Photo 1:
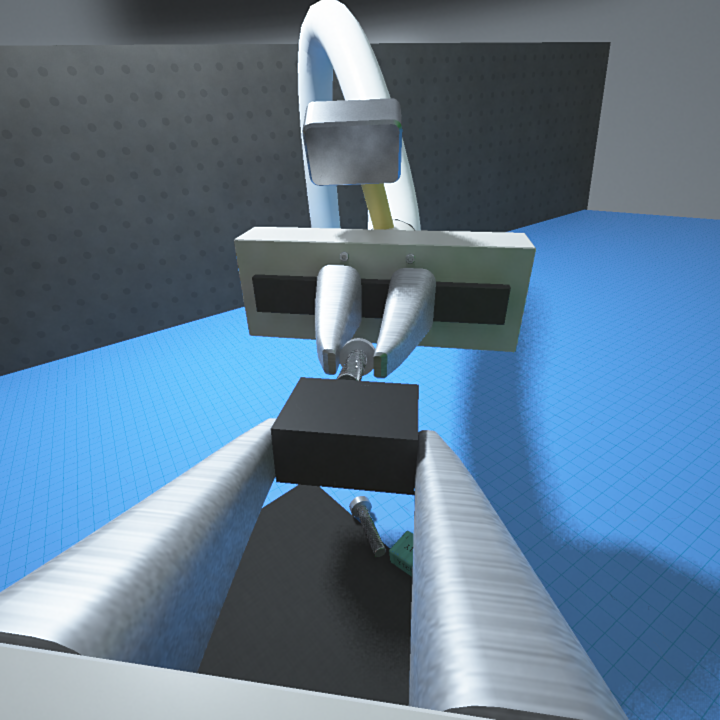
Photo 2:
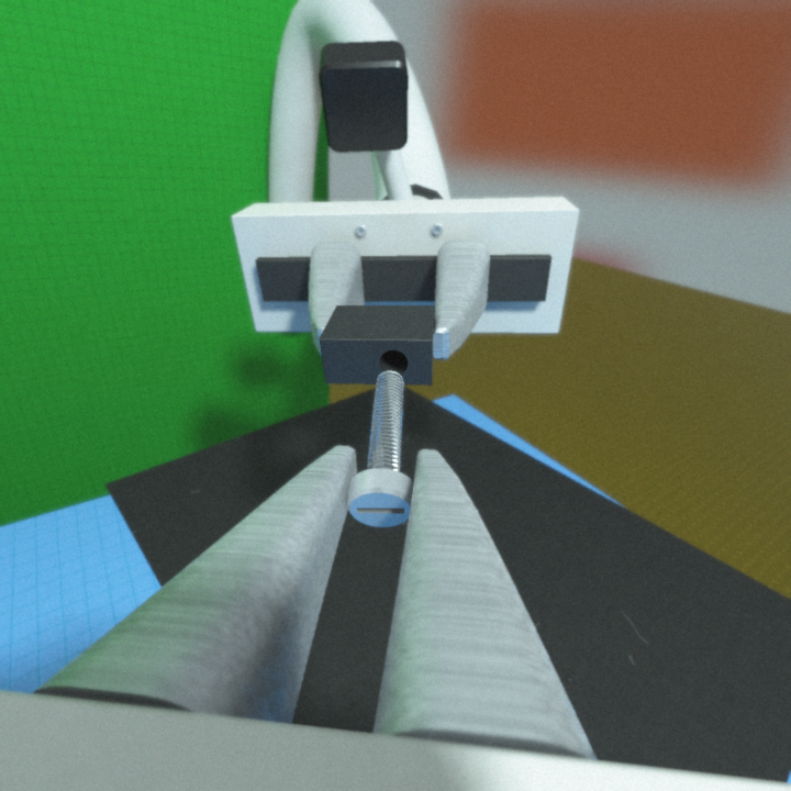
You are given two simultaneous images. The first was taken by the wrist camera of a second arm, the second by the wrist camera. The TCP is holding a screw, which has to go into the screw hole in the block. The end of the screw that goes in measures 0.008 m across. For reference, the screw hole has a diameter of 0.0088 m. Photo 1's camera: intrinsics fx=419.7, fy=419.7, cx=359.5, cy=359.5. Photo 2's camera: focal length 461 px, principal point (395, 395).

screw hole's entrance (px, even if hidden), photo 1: (341, 402)
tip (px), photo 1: (346, 385)
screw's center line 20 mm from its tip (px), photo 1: (353, 369)
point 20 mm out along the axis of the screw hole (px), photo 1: (351, 373)
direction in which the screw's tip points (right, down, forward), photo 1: [-0.09, 0.23, -0.97]
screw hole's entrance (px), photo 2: (393, 362)
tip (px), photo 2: (390, 380)
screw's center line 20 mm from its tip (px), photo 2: (386, 432)
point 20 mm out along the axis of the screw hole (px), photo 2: (386, 398)
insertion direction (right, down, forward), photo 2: [0.09, -0.54, 0.84]
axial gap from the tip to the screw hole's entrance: 10.8 mm
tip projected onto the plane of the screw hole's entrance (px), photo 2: (393, 362)
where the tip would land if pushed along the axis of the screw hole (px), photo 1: (341, 402)
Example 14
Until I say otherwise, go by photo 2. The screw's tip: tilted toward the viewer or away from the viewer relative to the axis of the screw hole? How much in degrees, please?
10° toward
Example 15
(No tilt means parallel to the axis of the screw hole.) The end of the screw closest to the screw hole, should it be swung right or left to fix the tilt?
It should be swung right.
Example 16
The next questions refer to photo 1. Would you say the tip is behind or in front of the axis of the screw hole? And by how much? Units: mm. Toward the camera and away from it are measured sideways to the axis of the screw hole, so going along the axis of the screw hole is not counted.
0.1 mm in front
